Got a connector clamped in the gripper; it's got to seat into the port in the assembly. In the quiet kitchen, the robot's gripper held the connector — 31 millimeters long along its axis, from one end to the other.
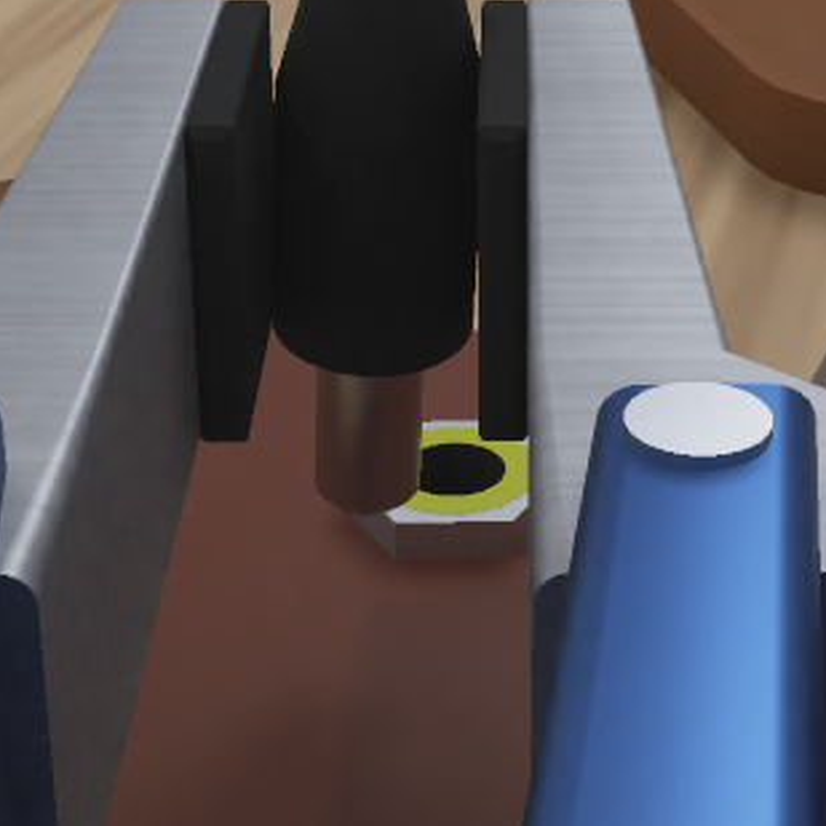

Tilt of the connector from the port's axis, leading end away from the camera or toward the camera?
away

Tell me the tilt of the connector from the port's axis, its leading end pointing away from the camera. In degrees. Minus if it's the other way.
7

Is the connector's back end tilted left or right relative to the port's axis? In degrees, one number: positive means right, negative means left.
3

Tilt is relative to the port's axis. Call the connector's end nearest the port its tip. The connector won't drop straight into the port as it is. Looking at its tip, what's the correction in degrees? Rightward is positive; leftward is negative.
+3°

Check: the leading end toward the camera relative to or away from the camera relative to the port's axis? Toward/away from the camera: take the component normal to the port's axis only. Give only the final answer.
toward

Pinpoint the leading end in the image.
(366, 492)

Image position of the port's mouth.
(453, 469)

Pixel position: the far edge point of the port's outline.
(452, 443)

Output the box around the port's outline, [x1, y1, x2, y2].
[401, 443, 505, 497]

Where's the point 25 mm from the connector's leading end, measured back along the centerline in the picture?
(381, 74)

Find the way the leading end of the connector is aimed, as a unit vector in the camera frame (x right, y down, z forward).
[-0.06, 0.87, 0.48]

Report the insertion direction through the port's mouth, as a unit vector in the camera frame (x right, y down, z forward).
[0.00, 0.93, 0.38]

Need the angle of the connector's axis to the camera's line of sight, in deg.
52°

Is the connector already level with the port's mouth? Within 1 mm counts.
no

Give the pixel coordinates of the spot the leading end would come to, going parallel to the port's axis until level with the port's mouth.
(369, 594)
